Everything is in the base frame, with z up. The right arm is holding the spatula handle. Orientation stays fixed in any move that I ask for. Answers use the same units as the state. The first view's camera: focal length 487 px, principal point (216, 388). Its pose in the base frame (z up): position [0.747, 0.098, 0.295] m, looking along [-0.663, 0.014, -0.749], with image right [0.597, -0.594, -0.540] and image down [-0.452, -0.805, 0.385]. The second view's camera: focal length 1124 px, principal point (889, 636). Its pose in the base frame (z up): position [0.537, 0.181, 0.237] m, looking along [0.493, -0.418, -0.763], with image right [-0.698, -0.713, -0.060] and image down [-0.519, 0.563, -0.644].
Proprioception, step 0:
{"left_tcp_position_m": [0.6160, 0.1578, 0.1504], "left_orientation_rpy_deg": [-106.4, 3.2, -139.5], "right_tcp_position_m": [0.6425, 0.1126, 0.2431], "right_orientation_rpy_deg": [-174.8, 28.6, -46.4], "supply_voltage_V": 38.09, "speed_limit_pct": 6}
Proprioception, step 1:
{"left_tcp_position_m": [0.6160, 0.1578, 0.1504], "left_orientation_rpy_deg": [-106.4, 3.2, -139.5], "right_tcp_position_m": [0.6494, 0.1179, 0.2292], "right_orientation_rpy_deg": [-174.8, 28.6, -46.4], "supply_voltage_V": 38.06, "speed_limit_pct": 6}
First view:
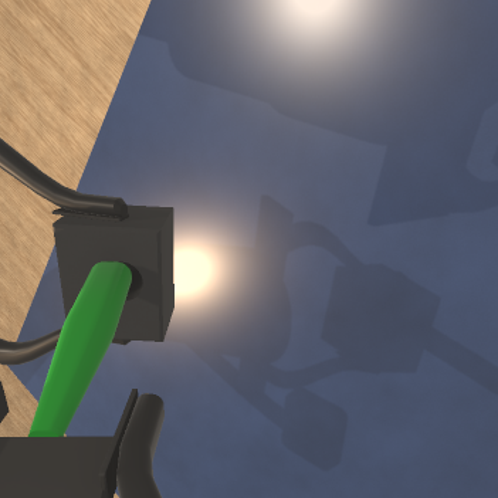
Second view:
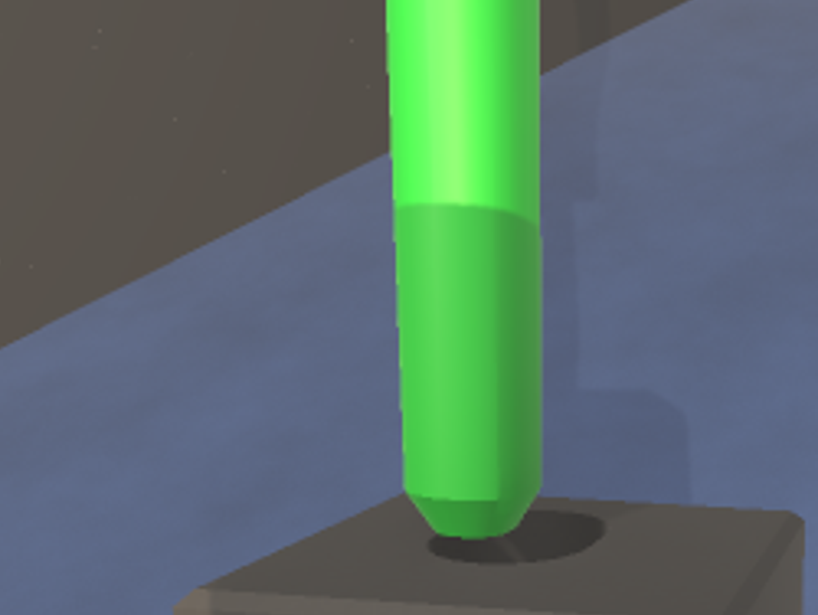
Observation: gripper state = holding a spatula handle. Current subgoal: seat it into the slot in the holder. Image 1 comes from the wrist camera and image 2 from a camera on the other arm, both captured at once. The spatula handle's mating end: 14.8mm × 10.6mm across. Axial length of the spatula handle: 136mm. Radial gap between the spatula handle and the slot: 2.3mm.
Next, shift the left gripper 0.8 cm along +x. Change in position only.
[0.0080, 0.0000, 0.0000]
